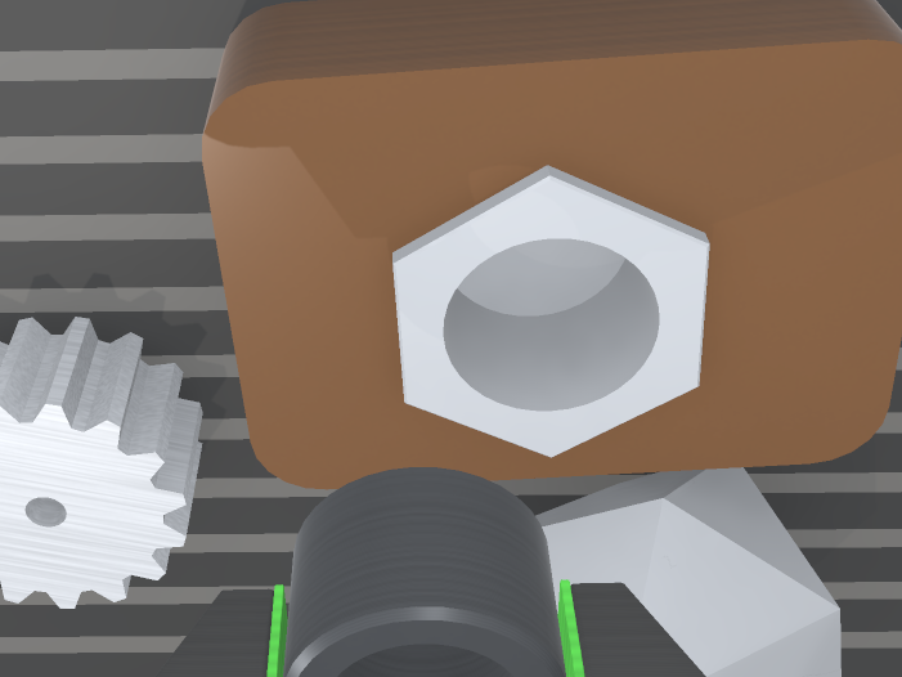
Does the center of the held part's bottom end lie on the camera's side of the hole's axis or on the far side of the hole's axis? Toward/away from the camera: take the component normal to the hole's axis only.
Far side
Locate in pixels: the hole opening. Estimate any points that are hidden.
[550, 328]
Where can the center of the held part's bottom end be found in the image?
[420, 561]
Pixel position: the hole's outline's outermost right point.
[659, 317]
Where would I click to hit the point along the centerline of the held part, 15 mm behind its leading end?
[423, 669]
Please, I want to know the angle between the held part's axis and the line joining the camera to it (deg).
47 degrees
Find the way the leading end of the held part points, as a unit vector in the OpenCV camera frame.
[0.02, -0.53, 0.85]
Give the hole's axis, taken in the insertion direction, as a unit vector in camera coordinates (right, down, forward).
[0.01, -0.53, 0.85]
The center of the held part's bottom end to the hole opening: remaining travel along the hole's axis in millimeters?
37.9 mm
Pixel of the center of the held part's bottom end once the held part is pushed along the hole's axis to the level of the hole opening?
[413, 357]
